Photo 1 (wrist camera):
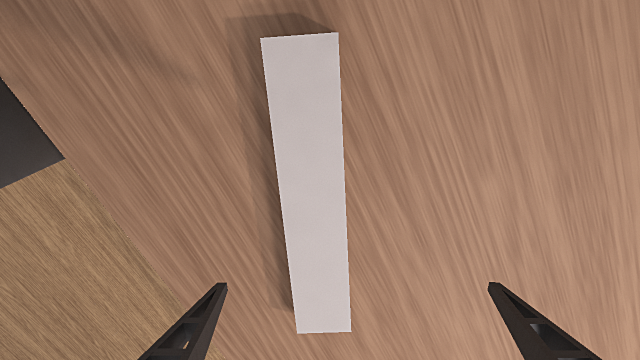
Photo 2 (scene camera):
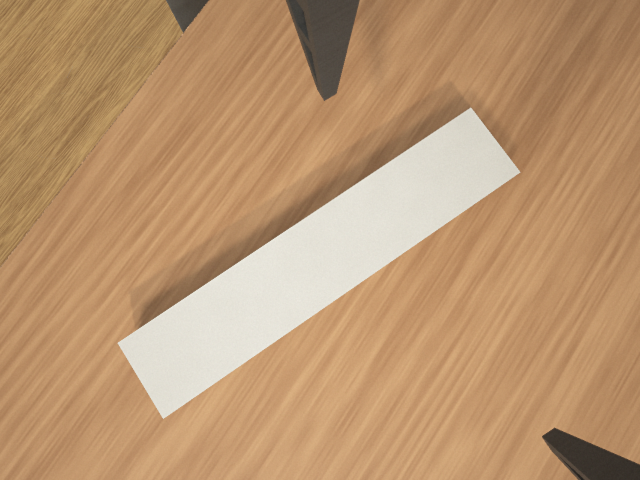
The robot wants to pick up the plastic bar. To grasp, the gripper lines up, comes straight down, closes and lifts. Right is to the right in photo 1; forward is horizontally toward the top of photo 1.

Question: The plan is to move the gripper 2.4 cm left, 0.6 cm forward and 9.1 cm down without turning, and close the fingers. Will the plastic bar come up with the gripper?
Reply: No.

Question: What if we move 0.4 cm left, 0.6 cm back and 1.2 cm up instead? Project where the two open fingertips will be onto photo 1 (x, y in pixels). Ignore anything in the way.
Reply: [210, 320] and [487, 320]

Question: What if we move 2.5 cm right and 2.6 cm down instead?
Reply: [294, 249] and [517, 249]
